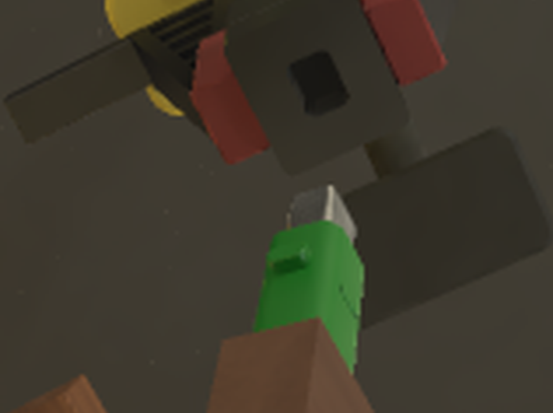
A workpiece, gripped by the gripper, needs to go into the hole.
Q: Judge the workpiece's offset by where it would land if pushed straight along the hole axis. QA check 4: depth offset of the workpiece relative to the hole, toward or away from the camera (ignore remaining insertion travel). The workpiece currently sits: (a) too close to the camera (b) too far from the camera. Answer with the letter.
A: b

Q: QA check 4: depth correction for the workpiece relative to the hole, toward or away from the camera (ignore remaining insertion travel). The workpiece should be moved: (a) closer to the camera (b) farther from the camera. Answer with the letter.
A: a

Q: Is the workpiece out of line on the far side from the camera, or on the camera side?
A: On the far side from the camera, 7 mm.

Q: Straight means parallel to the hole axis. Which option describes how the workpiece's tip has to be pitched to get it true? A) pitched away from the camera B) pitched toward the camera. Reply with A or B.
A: A

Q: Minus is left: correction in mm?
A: 2 mm

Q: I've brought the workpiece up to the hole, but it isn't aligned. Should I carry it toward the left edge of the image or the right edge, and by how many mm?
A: The right edge, 2 mm

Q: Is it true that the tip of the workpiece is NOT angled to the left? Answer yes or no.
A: yes

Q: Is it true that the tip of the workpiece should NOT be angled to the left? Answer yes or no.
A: no
